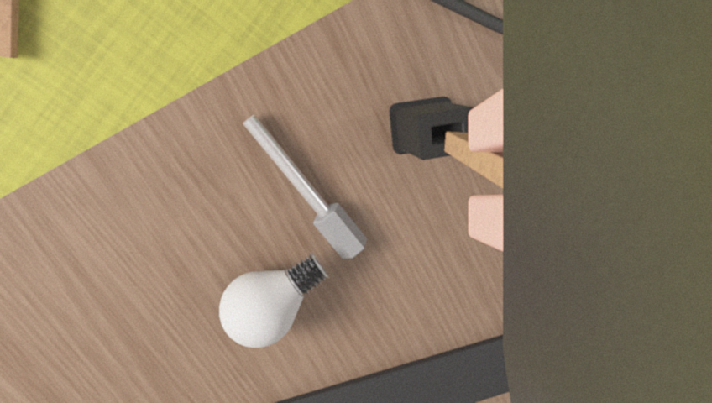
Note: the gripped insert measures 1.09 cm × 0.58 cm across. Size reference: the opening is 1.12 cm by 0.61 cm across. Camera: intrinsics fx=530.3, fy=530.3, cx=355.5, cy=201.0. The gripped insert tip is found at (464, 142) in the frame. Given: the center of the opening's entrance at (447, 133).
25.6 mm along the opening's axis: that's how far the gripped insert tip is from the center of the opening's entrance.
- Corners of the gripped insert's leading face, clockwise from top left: (446, 131), (483, 133), (481, 153), (444, 151)
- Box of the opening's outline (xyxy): [431, 122, 463, 144]
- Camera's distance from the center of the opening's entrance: 18.4 cm
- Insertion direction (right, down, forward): [-0.24, -0.25, 0.94]
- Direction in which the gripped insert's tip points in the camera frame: [-0.05, -0.23, 0.97]
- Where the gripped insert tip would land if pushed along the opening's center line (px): (431, 131)
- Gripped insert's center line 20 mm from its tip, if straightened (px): (497, 154)
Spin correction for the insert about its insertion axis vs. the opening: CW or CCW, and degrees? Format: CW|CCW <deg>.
CCW 10
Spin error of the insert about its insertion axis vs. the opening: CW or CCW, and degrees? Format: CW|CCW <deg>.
CW 10
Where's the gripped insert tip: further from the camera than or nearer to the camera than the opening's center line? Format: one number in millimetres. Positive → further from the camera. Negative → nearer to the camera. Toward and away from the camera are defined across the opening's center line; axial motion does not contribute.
-5.9
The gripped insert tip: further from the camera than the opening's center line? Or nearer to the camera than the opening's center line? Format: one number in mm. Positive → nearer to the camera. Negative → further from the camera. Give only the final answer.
5.9
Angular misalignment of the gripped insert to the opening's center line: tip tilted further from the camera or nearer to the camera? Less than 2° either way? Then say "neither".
Further
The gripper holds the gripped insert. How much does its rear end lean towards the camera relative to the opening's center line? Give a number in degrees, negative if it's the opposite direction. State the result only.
11
